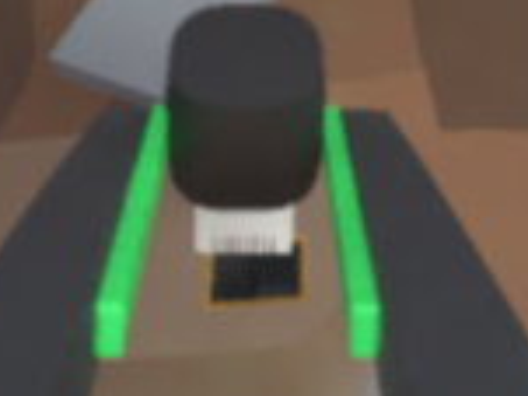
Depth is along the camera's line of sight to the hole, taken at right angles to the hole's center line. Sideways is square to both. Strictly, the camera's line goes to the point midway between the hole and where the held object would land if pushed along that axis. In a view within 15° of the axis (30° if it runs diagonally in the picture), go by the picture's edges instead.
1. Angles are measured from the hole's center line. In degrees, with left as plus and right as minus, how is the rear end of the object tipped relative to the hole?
-11°
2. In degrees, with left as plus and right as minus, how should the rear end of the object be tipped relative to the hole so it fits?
+11°
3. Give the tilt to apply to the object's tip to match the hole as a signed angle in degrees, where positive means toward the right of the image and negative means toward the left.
+11°
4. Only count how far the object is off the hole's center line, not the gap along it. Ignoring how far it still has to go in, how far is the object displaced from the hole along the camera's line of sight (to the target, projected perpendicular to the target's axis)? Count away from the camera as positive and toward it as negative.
+1.0 mm
